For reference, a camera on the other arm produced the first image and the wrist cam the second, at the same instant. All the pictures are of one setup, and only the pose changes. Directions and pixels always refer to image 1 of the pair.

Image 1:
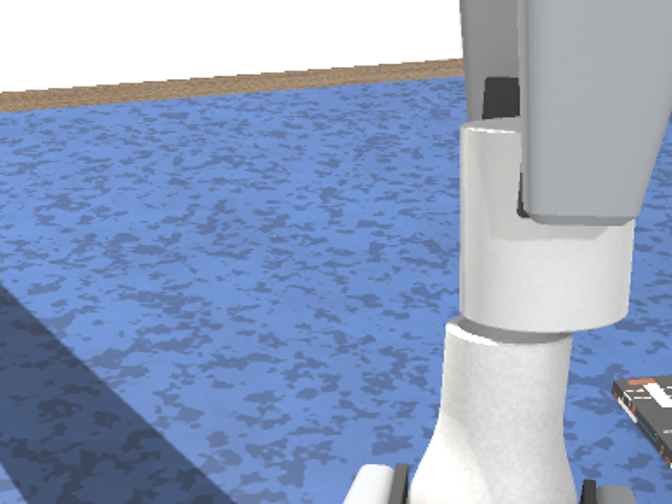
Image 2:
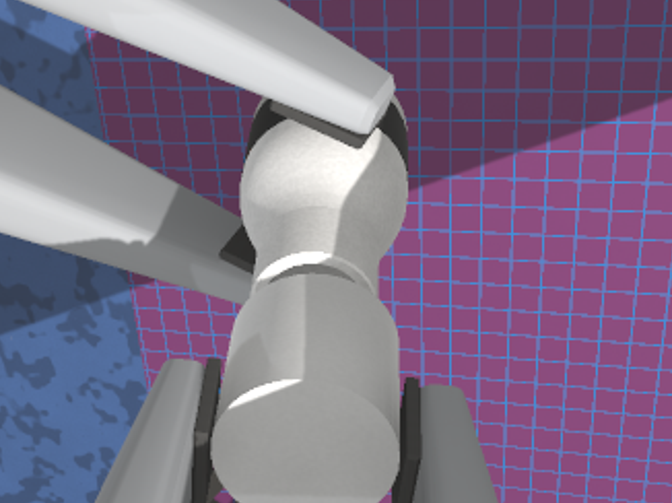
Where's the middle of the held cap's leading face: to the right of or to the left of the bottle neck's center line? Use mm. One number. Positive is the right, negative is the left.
4.9
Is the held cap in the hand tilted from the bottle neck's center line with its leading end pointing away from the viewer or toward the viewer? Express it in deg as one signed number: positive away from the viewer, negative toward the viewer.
1
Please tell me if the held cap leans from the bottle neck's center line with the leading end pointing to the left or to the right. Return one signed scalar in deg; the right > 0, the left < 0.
4
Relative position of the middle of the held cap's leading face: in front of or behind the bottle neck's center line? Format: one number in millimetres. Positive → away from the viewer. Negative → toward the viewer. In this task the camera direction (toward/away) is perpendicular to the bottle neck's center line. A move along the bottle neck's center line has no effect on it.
2.2

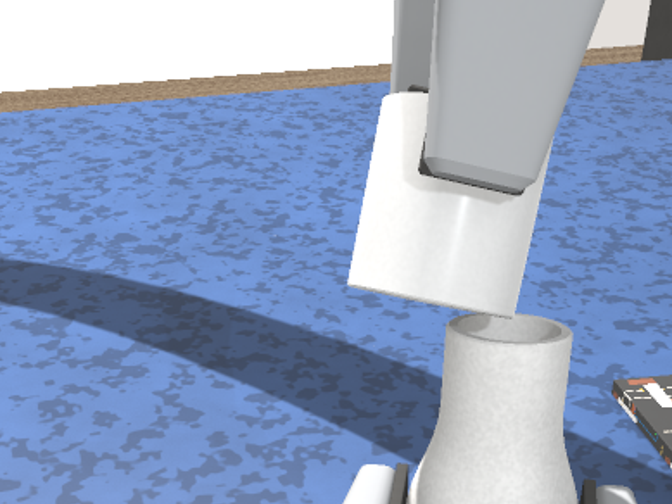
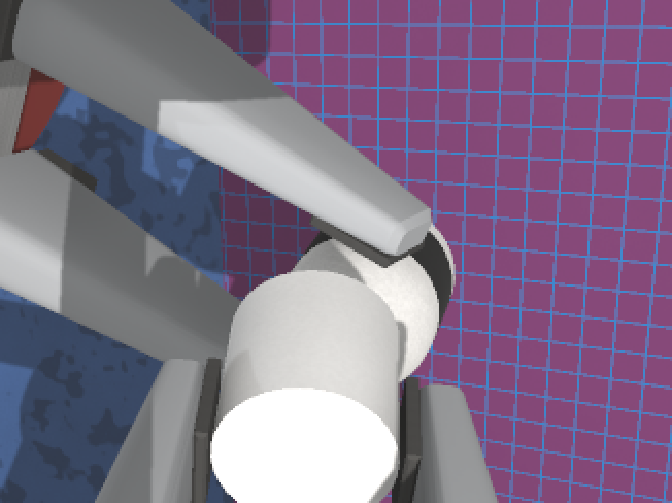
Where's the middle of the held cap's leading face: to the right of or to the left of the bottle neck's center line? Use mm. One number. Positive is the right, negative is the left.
-12.7
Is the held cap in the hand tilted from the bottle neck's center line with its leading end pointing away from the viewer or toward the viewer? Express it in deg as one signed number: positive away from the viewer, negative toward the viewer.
-15
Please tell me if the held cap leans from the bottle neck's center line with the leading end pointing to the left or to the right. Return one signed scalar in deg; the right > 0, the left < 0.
-8
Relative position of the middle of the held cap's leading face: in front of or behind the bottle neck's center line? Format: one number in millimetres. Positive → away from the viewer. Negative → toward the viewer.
-2.8
